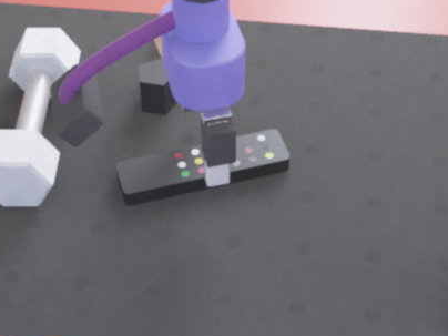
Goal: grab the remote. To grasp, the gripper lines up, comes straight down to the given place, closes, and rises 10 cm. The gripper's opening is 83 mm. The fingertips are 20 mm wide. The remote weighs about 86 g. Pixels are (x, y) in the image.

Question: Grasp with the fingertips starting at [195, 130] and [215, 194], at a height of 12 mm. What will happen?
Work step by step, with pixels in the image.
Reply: Way in: clear.
The fingers overlap it by 5 mm from their tips.
Width at the pads: 41 mm
Once gripped, the pads press on it head-on.
Weight: about 86 g
Center of mass: [203, 166], 2 mm horizontally from the middle of where it's gripped
The pads can hold that.
Answer: It's held firmly, and lifts cleanly.
